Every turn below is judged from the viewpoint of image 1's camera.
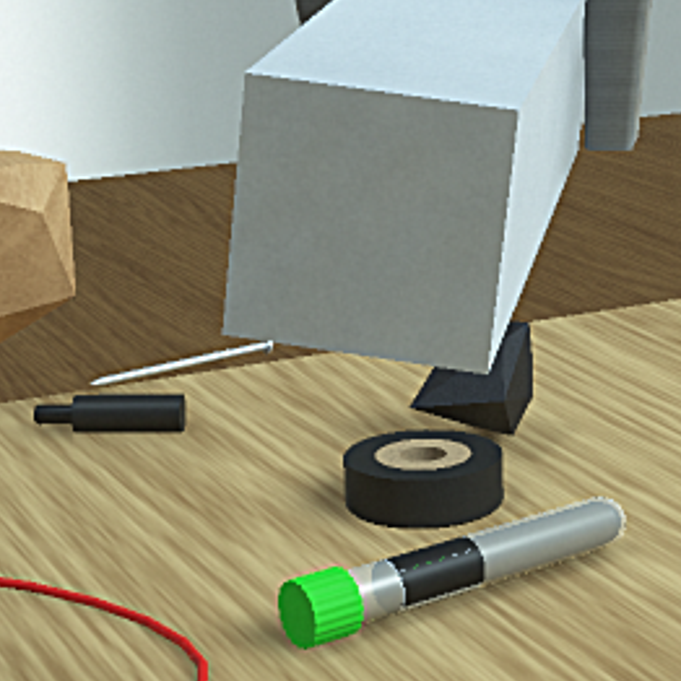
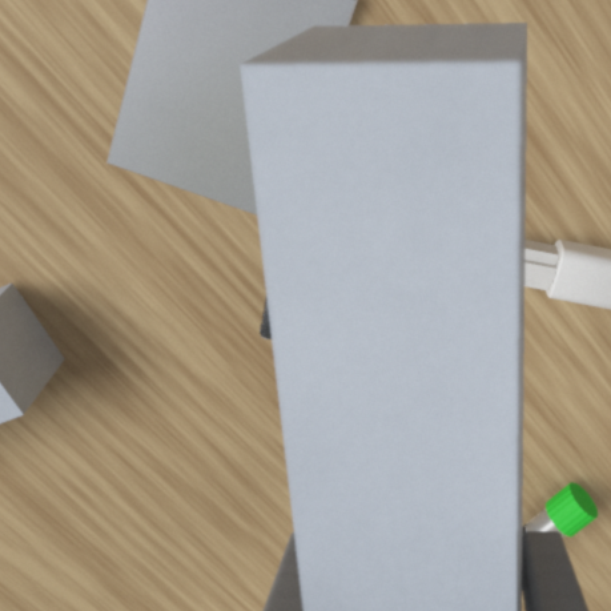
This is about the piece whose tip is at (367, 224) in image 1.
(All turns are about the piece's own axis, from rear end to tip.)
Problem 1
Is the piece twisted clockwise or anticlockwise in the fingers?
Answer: Clockwise
